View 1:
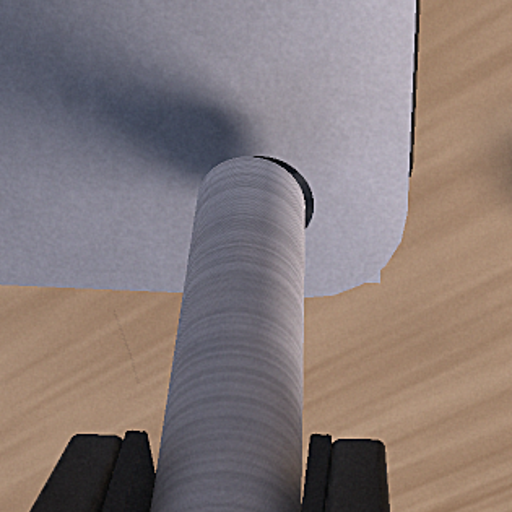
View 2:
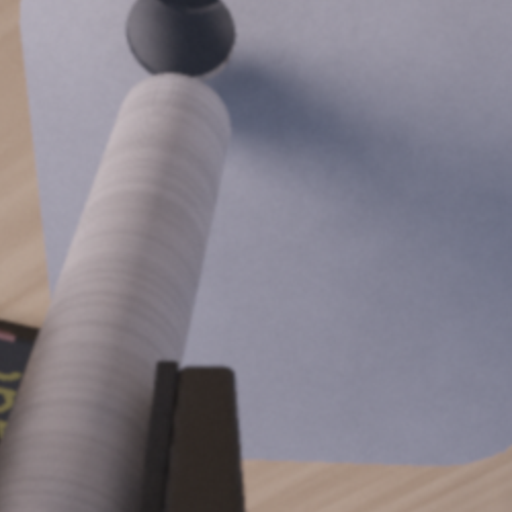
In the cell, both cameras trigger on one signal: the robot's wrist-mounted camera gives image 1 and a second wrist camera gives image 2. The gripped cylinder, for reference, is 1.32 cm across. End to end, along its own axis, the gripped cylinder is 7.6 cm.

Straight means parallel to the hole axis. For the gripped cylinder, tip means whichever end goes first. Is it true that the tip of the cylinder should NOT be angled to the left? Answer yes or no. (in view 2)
no
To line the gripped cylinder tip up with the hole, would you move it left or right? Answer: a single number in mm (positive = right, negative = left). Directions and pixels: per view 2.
-0.8
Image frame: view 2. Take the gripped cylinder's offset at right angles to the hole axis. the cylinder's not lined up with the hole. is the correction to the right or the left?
to the left
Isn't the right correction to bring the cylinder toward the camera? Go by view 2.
Yes
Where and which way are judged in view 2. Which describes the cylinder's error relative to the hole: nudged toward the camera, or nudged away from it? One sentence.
It's nudged away from the camera.
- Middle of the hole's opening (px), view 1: [264, 202]
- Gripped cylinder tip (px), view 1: [251, 205]
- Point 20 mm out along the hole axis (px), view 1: [246, 284]
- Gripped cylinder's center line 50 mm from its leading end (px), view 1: [229, 487]
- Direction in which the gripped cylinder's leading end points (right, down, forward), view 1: [-0.08, -0.69, 0.72]
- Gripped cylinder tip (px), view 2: [175, 125]
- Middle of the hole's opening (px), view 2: [181, 34]
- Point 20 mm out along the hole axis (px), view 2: [169, 118]
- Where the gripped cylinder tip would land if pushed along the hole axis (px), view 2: [181, 78]
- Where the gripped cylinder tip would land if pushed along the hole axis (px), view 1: [261, 162]
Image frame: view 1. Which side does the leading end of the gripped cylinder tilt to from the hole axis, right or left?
Left
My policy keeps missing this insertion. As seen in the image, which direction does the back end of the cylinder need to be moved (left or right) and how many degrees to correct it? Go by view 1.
Left, 4 degrees
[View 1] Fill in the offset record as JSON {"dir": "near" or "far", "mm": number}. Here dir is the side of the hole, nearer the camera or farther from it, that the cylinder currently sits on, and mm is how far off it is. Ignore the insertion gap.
{"dir": "near", "mm": 5.7}
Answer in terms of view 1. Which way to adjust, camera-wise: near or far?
Far.
